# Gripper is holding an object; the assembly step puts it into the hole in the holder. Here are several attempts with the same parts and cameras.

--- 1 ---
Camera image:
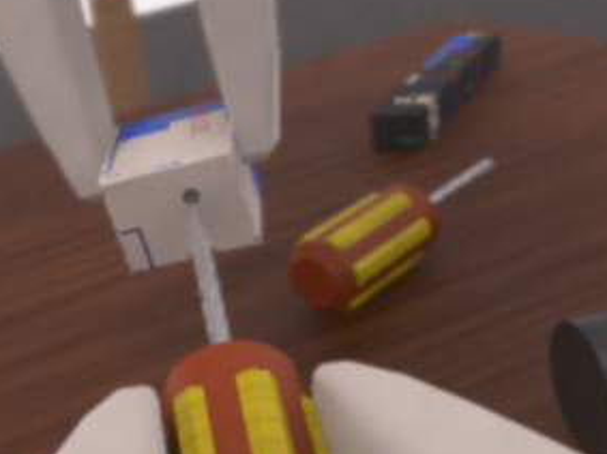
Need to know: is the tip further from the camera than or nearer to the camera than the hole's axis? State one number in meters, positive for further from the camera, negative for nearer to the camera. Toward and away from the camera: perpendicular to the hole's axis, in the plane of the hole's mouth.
0.0014

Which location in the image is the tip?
(193, 212)

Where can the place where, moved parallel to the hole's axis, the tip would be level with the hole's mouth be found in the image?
(194, 204)

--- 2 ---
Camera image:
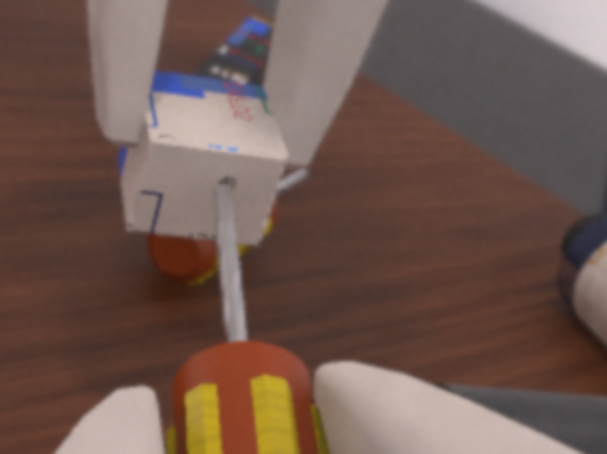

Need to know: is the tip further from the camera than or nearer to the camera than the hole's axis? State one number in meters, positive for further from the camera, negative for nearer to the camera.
-0.0004

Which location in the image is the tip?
(221, 190)

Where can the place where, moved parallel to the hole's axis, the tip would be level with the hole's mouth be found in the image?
(219, 184)

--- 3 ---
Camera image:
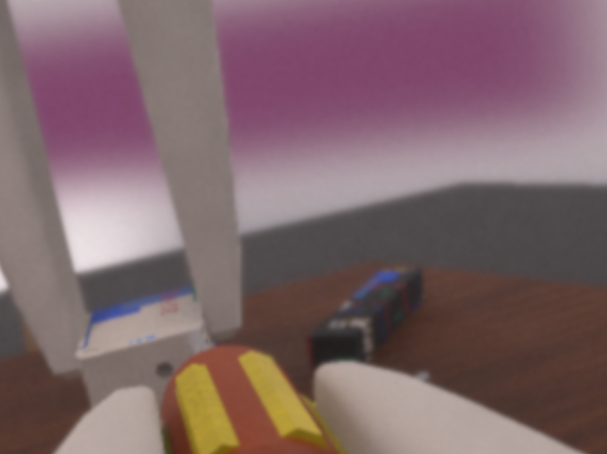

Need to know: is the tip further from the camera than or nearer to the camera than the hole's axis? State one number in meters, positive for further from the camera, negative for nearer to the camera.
-0.0071

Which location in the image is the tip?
(195, 336)

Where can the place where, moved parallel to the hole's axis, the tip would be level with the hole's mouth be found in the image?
(195, 334)

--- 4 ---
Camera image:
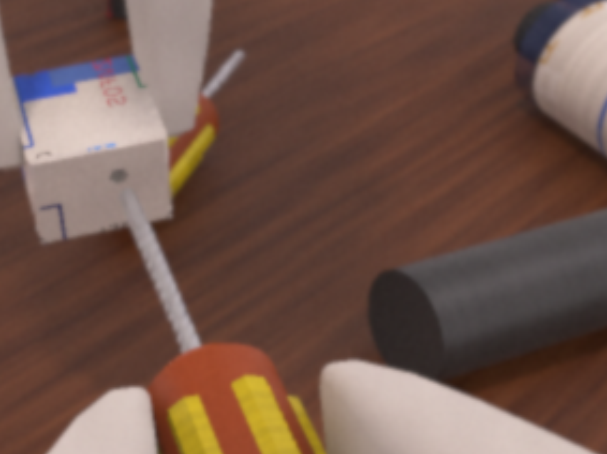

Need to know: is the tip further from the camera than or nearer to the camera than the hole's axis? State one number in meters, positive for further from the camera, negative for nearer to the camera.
-0.0010

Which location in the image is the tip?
(126, 194)

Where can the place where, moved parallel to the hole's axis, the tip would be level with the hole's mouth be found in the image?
(118, 171)

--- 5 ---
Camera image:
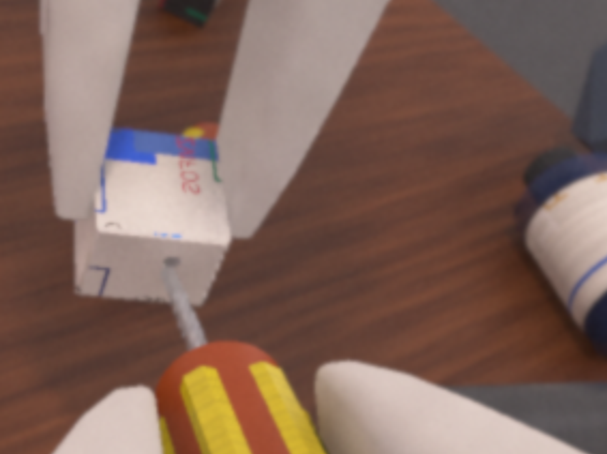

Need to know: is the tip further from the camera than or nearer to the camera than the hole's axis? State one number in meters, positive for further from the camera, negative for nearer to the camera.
-0.0003

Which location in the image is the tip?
(167, 272)

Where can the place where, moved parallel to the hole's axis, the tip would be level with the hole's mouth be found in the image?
(166, 261)

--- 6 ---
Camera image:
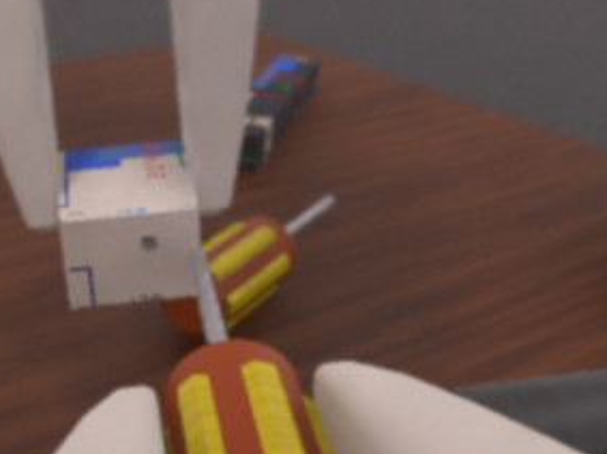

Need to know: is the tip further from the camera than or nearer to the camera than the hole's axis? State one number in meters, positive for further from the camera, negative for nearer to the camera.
0.0039

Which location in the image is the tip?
(196, 254)

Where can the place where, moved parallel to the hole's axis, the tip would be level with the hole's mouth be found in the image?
(196, 253)

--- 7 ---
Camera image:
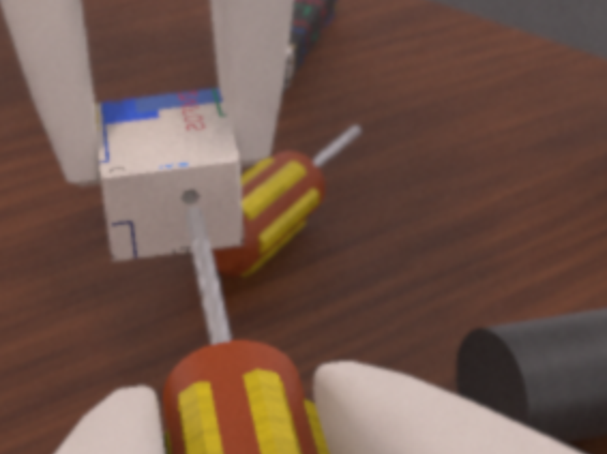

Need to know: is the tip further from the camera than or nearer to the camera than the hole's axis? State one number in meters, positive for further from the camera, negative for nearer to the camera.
0.0000

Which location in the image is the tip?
(193, 212)

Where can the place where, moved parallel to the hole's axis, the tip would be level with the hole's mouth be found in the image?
(190, 197)

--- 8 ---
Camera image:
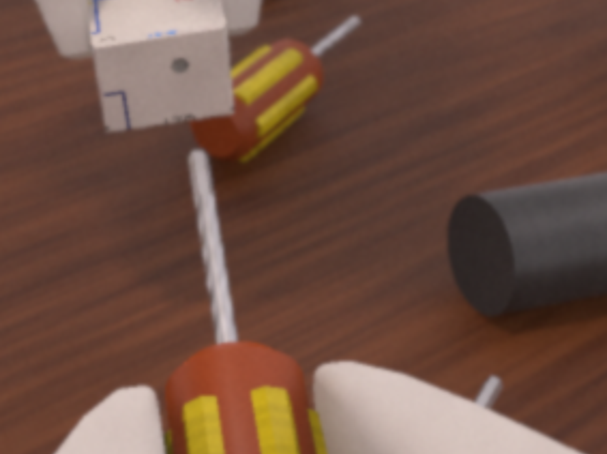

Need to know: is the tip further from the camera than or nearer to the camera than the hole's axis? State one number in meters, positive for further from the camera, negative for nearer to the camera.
0.0026

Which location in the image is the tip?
(197, 155)

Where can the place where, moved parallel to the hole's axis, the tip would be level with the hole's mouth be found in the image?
(181, 77)
